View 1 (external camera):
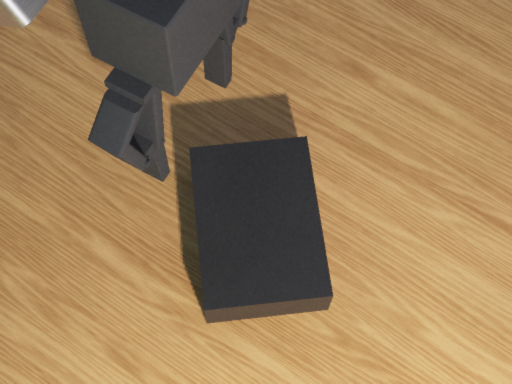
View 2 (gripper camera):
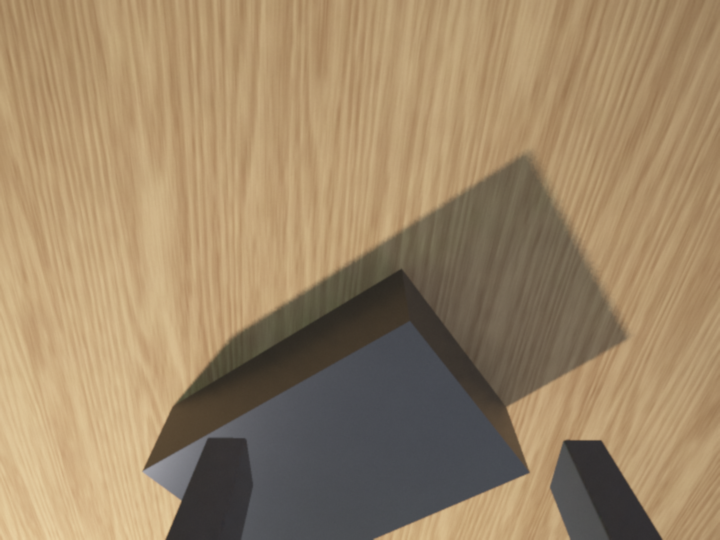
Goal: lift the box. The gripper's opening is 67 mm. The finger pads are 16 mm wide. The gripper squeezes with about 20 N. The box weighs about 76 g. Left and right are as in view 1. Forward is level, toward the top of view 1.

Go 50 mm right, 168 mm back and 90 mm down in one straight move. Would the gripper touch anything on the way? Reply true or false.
true
